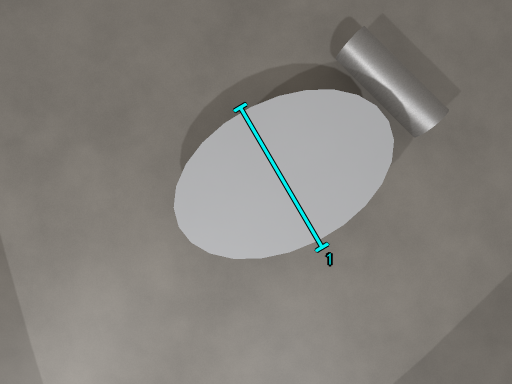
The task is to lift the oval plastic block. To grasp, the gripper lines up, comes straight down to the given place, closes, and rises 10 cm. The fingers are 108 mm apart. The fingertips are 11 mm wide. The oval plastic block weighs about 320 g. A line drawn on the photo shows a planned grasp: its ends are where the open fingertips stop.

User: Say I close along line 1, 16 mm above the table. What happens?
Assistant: It's held firmly, and lifts cleanly.

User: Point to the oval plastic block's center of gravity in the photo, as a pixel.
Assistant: [281, 176]
